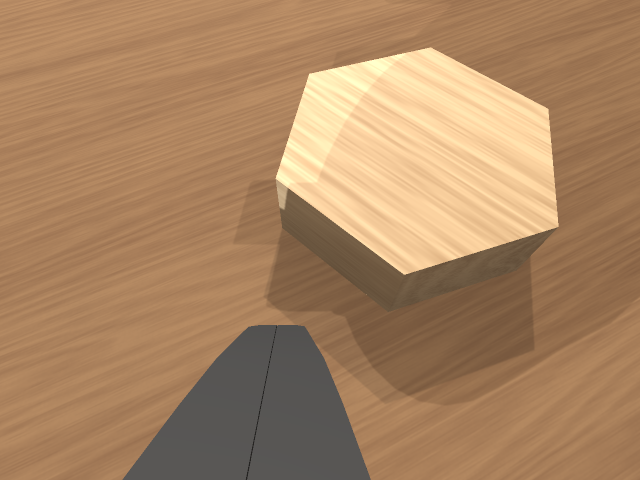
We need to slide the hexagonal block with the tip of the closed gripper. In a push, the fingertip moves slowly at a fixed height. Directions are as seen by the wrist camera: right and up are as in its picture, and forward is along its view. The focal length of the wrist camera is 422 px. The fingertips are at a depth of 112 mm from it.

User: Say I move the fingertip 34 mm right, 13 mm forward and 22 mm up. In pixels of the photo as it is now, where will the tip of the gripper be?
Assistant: (397, 245)

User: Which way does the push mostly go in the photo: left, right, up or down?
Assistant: right

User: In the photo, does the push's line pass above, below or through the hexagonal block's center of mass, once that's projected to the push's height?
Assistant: Below it

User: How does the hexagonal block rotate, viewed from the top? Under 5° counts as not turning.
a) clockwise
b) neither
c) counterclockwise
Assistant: c
